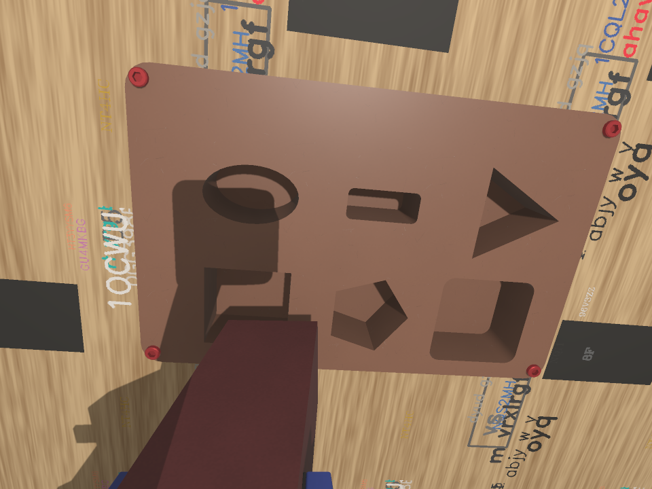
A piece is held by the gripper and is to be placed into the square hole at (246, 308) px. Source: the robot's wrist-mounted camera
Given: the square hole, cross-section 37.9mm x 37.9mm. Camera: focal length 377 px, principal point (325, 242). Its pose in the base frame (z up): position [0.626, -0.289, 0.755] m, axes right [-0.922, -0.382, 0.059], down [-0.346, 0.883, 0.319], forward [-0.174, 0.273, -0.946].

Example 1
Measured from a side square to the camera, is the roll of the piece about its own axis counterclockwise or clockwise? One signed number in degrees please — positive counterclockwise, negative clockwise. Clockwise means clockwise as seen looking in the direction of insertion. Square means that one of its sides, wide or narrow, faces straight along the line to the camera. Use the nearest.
17.1
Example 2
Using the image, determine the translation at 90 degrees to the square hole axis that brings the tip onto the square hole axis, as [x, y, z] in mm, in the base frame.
[18.2, -10.6, 0.0]
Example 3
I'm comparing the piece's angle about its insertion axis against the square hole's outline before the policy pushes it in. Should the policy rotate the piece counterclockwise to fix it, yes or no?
No.
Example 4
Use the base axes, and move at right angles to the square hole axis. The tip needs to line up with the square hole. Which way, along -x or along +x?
+x
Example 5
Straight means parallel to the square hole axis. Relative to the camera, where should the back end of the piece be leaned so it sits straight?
Away from the camera
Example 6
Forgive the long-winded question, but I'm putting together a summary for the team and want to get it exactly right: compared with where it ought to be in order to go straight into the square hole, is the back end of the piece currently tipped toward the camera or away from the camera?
Toward
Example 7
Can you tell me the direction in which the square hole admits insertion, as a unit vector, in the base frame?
[0.00, 0.00, -1.00]
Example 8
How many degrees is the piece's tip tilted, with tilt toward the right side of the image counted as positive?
6.3°
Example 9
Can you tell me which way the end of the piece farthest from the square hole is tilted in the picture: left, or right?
Left
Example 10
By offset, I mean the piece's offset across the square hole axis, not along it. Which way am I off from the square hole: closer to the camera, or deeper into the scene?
Deeper into the scene.
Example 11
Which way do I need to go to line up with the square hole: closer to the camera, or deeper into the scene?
Closer to the camera.
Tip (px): (274, 361)
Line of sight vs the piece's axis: 31.9 degrees
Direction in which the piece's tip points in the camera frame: [0.03, -0.23, 0.97]
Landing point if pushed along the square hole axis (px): (276, 339)
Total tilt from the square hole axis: 7.6 degrees
